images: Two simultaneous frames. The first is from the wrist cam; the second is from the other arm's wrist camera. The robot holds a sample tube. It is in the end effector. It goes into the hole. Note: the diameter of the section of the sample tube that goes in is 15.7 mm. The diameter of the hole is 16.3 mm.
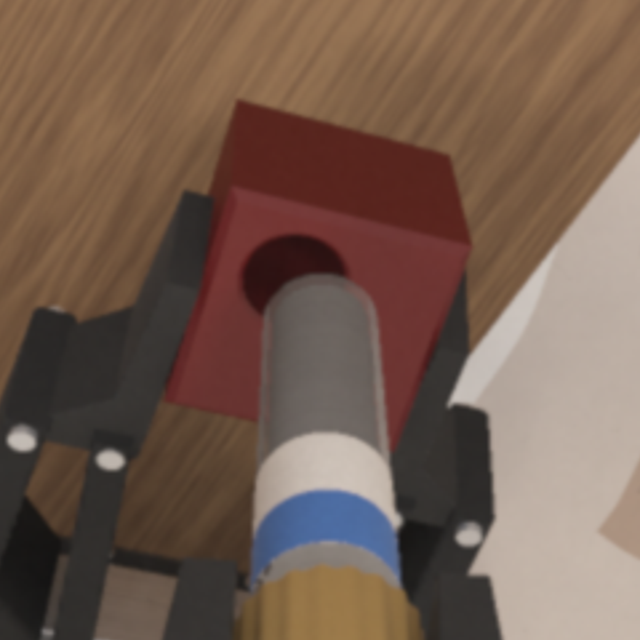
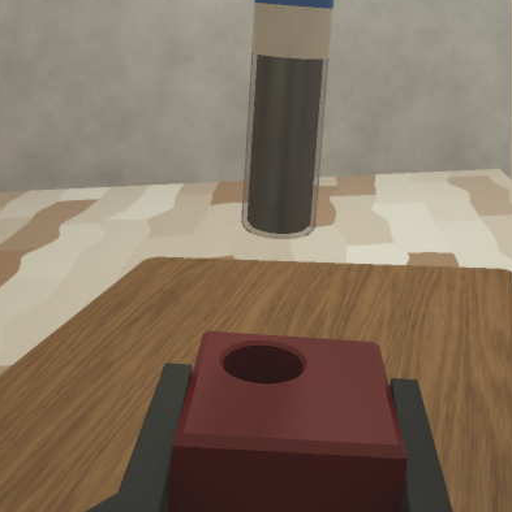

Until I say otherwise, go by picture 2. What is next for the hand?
Shift the sample tube 1 mm left and 10 mm closer to the camera. Then slide it straight in.
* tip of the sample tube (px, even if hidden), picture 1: (320,319)
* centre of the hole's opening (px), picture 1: (294,283)
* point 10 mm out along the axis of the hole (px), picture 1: (294,317)
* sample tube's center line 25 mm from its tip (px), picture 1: (322,428)
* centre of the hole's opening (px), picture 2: (263,360)
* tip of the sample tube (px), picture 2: (278,228)
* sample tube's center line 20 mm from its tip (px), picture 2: (284,135)
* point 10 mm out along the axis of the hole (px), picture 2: (267,314)
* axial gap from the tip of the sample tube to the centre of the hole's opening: 25 mm
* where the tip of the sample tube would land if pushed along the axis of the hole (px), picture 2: (268,339)
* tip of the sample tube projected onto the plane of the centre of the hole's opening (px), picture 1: (315,232)
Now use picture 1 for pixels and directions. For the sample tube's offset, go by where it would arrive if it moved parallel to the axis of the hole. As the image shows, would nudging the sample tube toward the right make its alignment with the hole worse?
Yes
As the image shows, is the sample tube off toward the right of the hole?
Yes
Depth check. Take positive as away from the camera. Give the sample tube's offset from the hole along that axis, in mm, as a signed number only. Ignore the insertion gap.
-9
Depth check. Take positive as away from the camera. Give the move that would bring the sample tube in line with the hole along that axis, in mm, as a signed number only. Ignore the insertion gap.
+9
